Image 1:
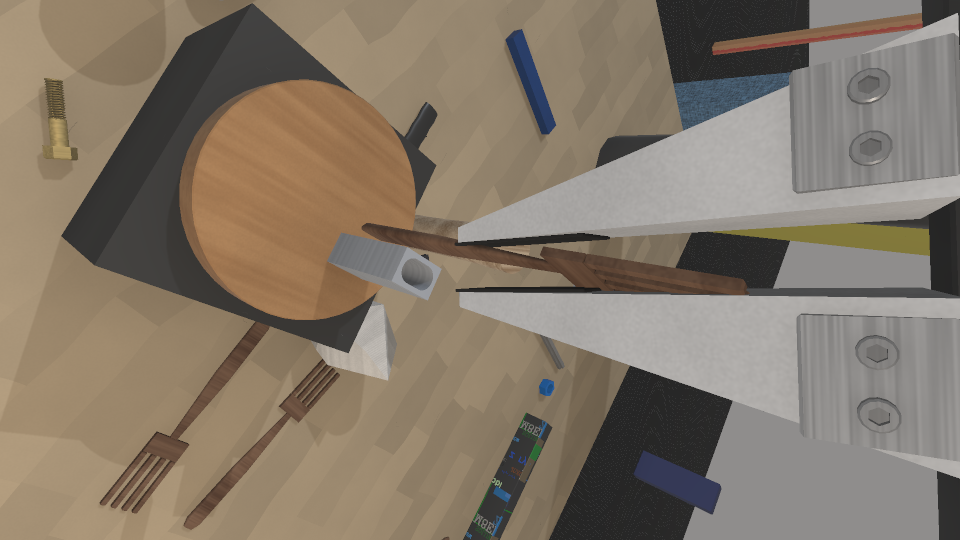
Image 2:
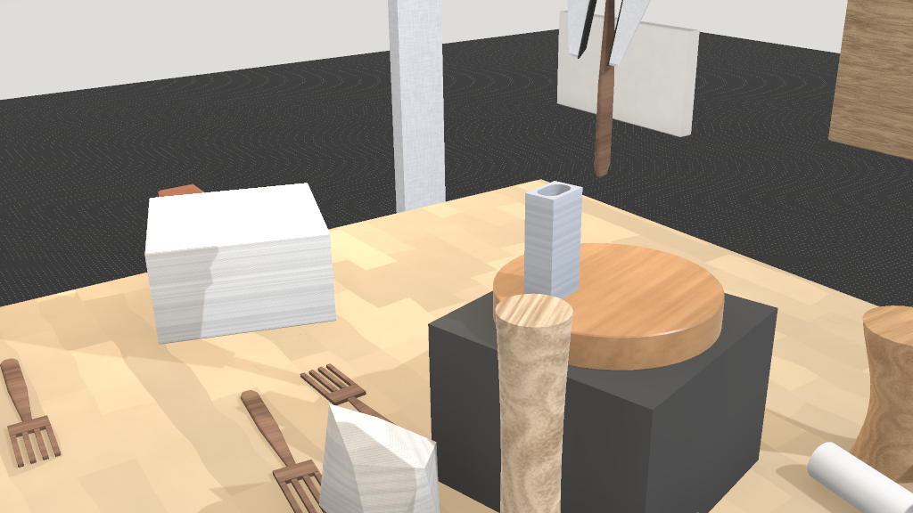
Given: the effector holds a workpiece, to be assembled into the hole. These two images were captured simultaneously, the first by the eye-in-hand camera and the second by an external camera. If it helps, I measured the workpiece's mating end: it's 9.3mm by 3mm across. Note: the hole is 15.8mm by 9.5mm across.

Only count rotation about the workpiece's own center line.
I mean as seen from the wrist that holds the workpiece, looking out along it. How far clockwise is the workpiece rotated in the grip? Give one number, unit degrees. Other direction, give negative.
24
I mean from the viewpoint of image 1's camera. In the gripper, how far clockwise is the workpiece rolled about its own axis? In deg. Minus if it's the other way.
24
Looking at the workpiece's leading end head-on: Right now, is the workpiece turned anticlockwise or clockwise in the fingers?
anticlockwise
